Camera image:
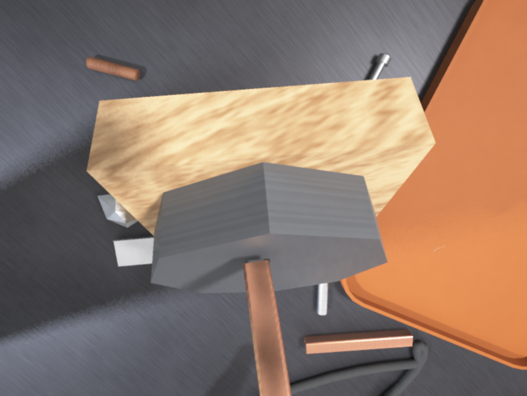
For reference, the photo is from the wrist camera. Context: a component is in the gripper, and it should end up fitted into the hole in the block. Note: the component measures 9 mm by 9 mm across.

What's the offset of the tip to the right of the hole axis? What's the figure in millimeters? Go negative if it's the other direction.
-0.6
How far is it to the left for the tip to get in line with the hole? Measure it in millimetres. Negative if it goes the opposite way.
-0.6
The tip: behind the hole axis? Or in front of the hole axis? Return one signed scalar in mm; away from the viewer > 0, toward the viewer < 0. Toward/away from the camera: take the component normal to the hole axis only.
-10.6
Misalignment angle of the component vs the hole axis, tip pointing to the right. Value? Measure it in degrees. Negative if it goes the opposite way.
-4.3
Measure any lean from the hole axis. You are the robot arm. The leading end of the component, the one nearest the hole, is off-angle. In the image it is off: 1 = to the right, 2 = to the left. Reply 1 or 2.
2
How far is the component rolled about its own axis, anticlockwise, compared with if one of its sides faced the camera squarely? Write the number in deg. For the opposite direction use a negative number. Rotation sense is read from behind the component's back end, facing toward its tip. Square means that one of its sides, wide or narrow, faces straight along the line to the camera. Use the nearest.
0.2
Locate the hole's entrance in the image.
(257, 262)
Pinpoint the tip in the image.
(256, 264)
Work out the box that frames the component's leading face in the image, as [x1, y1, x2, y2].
[242, 259, 269, 269]
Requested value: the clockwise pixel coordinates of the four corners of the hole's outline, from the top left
(244, 260), (270, 258), (270, 264), (246, 266)
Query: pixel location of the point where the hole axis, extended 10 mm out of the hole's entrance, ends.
(259, 290)
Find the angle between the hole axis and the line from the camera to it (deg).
76.0°
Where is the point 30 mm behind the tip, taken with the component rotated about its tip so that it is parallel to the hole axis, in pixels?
(263, 363)
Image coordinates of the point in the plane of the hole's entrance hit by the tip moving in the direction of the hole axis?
(255, 255)
